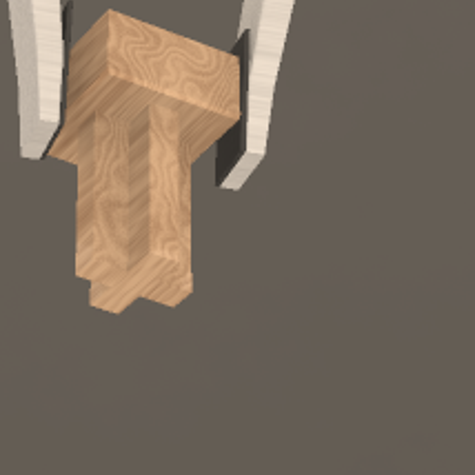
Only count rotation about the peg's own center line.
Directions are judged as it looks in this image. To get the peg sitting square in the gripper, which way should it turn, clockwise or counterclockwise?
Counterclockwise

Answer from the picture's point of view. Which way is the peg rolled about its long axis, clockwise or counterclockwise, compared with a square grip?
Clockwise
